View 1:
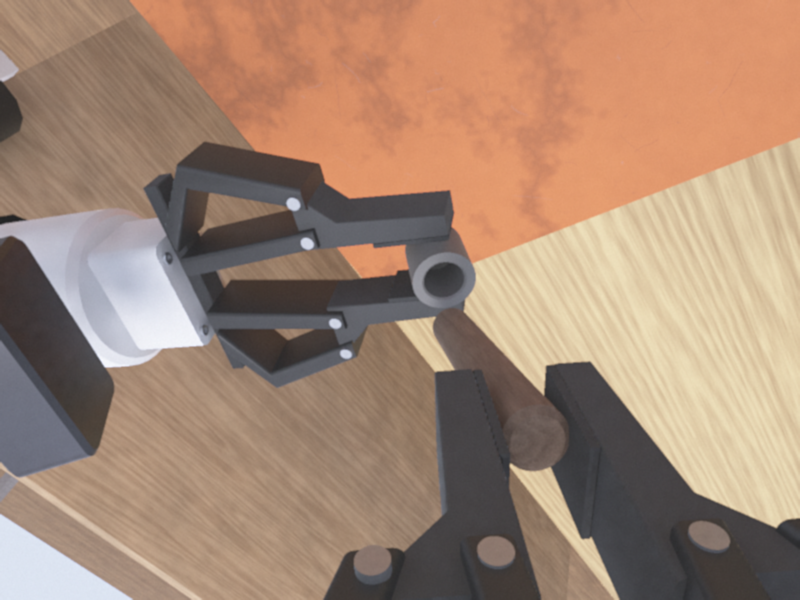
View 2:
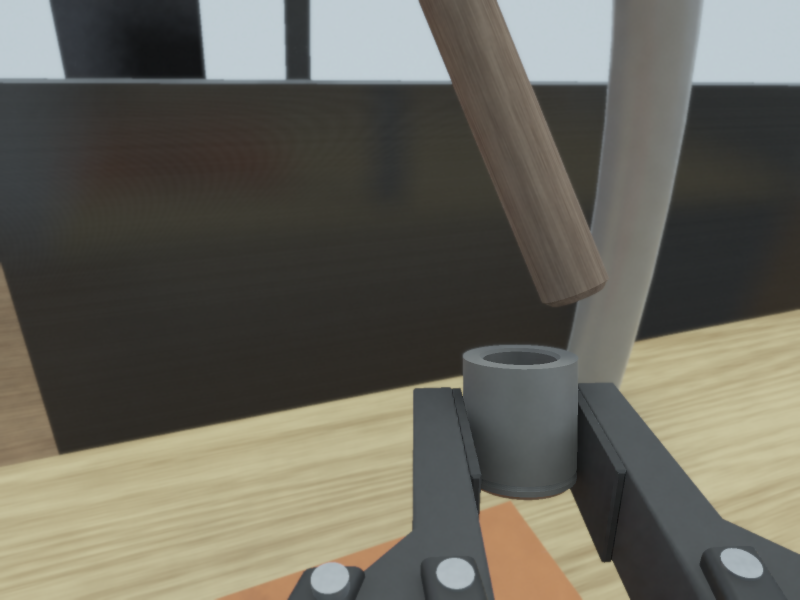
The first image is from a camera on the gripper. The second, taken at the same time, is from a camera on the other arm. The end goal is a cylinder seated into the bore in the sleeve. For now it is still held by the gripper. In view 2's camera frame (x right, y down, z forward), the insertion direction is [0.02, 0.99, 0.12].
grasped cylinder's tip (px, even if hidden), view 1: (451, 326)
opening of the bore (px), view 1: (444, 281)
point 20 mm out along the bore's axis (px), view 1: (455, 314)
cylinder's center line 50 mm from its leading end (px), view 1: (486, 372)
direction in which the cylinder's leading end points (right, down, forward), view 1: [-0.08, -0.18, 0.98]
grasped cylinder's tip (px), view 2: (577, 296)
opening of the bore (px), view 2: (519, 355)
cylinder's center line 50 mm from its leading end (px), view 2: (473, 41)
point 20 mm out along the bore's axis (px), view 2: (519, 249)
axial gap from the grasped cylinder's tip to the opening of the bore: 11 mm
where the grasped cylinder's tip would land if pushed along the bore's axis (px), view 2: (576, 356)
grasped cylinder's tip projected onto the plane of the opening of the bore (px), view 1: (445, 307)

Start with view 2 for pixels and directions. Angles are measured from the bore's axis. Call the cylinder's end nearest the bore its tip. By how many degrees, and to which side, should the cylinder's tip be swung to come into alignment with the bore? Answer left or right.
22 degrees, left

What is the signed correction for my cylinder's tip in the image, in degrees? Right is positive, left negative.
-22°

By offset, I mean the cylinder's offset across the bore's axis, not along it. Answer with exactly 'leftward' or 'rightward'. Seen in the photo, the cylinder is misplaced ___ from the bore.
rightward

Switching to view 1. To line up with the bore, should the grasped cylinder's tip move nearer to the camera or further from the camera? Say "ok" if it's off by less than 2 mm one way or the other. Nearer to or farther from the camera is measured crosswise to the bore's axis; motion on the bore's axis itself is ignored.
nearer

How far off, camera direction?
10 mm too far from the camera.
